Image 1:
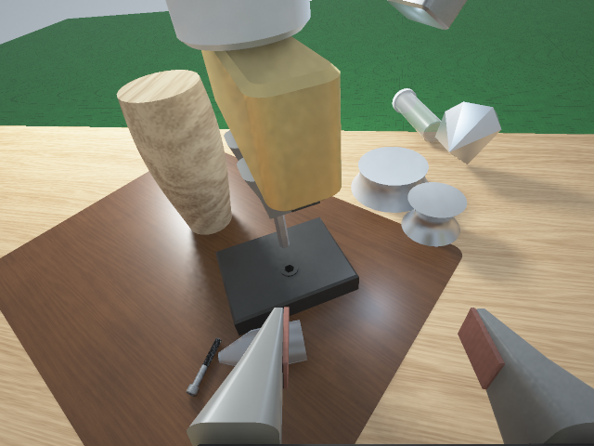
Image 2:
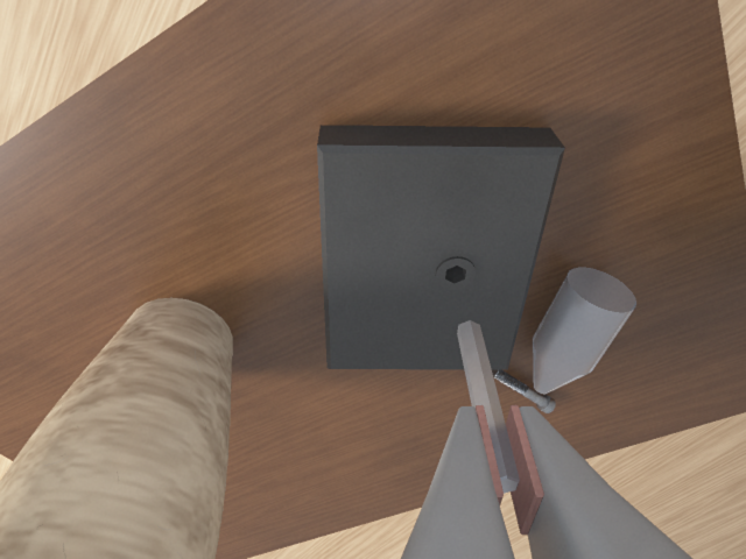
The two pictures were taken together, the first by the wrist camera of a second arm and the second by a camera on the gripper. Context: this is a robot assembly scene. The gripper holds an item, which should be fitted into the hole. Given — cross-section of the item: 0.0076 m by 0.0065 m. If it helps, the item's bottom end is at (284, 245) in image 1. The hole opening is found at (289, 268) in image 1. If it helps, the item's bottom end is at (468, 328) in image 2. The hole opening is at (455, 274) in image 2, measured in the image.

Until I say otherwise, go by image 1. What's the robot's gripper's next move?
It's lined up and straight, so slide it straight in.
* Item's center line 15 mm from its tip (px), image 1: (281, 230)
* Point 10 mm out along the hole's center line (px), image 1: (287, 260)
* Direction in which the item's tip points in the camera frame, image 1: [0.11, 0.72, 0.69]
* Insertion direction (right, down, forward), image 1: [0.10, 0.72, 0.69]
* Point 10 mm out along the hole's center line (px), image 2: (459, 292)
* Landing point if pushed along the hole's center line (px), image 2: (455, 274)
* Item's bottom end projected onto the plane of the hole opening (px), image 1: (289, 268)
